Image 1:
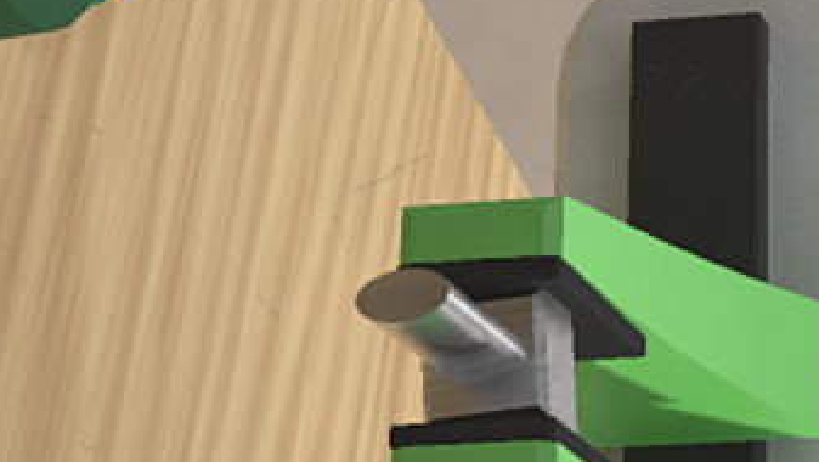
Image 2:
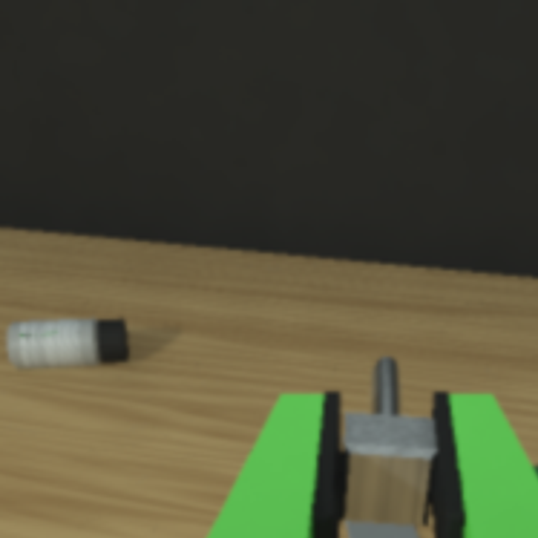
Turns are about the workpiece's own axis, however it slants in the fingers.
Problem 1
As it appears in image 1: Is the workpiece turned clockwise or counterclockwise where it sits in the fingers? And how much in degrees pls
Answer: counterclockwise, 4.5°
